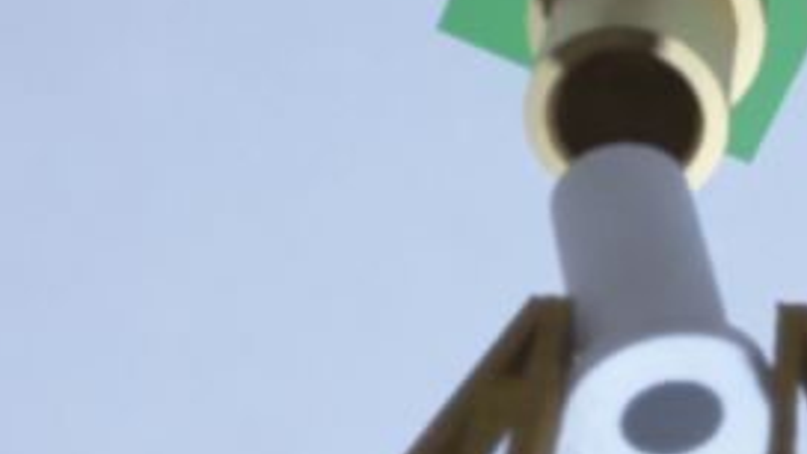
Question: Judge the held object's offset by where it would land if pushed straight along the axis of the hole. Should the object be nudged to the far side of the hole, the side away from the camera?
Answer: No
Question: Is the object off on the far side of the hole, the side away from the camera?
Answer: Yes
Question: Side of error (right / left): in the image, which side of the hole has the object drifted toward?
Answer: Right
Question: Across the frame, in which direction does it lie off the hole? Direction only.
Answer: right
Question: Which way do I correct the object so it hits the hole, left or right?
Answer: left
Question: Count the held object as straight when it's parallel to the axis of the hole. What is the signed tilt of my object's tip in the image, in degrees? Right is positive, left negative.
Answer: -15°
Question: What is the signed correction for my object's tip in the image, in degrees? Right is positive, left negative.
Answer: 15°
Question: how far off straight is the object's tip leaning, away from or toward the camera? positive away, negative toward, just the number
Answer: -6°
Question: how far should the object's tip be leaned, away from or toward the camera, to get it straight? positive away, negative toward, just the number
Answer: +6°
